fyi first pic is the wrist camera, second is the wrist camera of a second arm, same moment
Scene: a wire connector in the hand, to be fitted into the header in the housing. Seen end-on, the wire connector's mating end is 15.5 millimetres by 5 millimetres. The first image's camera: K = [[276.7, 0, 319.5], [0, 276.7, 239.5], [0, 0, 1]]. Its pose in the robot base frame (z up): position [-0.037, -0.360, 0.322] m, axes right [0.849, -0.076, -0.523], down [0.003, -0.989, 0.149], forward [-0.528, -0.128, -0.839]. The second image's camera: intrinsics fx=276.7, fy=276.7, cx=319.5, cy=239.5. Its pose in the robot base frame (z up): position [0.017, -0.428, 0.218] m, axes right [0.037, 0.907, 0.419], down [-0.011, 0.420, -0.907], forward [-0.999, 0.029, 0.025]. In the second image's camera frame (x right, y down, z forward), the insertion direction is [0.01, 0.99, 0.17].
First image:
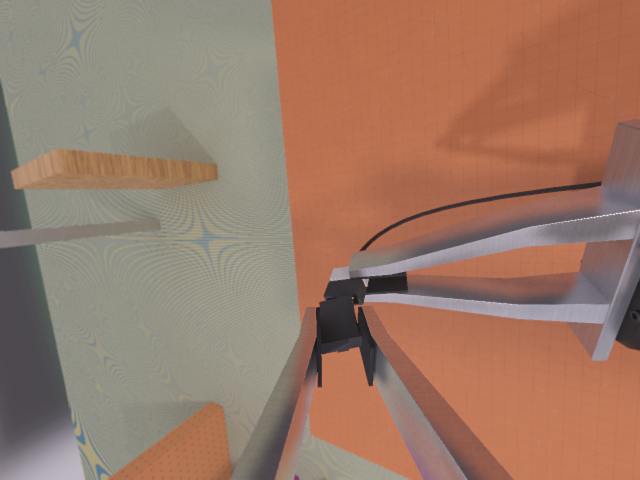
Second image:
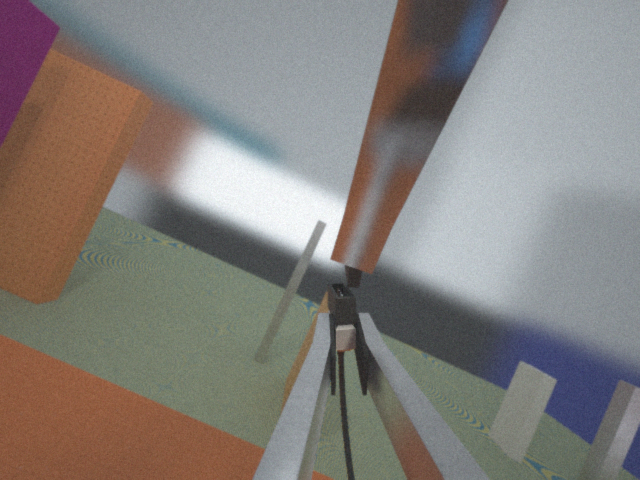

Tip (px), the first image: [336, 302]
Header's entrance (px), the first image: [342, 300]
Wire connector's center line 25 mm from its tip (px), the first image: [341, 343]
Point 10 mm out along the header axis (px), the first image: [338, 316]
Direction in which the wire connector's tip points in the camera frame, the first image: [-0.03, -0.45, 0.89]
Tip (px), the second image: [351, 276]
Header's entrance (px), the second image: [340, 289]
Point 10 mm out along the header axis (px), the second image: [340, 266]
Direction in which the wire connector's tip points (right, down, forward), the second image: [-0.06, 0.87, 0.48]
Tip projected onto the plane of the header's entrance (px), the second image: [351, 288]
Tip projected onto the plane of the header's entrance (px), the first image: [338, 293]

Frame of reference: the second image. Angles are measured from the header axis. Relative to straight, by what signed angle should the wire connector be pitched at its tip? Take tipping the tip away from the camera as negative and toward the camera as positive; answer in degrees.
+19°

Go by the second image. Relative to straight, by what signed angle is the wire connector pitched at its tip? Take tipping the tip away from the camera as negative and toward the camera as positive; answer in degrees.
-19°

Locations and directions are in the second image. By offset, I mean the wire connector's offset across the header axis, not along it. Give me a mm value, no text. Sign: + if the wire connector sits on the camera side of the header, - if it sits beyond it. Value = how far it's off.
-1.4

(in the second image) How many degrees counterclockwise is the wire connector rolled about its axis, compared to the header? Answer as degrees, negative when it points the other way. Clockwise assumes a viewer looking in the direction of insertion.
-8

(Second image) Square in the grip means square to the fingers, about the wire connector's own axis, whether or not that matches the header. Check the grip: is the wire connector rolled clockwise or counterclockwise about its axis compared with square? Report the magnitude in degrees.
Counterclockwise, 14°

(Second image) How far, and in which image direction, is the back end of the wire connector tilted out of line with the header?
6° to the right
